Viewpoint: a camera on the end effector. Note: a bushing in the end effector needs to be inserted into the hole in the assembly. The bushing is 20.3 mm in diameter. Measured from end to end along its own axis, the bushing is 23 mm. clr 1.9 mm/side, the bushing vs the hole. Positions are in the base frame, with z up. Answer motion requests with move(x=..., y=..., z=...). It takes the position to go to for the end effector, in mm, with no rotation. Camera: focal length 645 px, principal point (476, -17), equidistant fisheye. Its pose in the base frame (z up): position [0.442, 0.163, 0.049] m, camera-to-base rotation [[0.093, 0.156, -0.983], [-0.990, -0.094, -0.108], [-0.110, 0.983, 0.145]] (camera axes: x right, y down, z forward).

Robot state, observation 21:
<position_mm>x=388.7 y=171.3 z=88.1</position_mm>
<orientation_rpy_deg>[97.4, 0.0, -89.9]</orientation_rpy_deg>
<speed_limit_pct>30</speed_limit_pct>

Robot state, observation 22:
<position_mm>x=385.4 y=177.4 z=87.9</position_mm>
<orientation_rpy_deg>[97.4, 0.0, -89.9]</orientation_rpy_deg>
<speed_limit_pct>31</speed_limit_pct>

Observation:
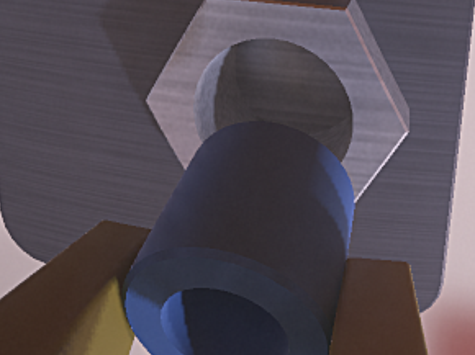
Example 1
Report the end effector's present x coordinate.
385.4 mm
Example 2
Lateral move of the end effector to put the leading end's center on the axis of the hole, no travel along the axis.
move(x=385.4, y=181.1, z=85.6)
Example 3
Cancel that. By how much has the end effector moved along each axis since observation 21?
x=-3.3 y=6.1 z=-0.2
